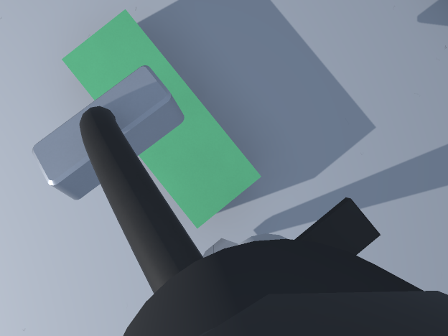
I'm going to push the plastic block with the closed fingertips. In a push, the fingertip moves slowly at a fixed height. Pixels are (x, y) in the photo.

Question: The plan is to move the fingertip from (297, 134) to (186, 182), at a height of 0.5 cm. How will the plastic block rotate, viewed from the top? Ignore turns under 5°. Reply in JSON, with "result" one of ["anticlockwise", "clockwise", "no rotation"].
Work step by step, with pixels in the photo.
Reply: In the photo, it goes mostly left.
The center of mass is at (162, 120).
The push's line passes below the center of mass.
Pushing left, below the center of mass, turns it clockwise.
Answer: {"result": "clockwise"}
